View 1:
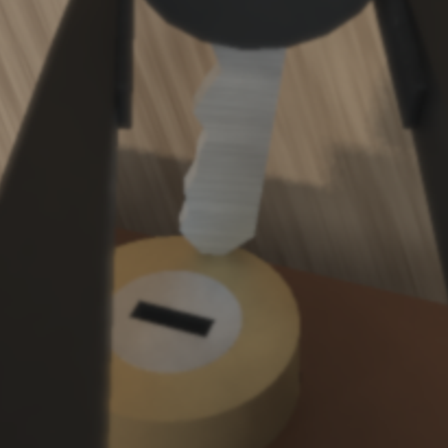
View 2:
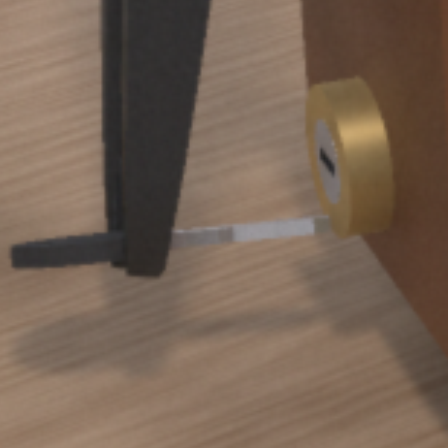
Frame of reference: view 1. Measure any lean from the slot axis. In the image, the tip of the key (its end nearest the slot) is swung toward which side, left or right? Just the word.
left
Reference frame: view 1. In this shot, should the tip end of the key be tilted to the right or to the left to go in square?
It should be tilted to the right.
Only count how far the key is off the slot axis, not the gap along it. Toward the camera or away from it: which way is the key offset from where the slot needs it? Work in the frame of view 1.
Away
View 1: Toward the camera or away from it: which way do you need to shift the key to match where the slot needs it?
Toward
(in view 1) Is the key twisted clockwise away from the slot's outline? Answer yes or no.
No
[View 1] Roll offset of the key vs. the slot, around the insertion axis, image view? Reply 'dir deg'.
ccw 23
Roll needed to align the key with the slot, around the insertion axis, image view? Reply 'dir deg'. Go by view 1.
cw 23
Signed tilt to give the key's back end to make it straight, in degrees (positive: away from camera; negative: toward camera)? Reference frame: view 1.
+4°
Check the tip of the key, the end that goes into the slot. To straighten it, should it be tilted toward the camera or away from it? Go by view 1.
Toward the camera
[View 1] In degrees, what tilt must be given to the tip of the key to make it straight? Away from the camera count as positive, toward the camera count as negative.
-4°
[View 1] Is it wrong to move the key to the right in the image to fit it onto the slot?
Yes
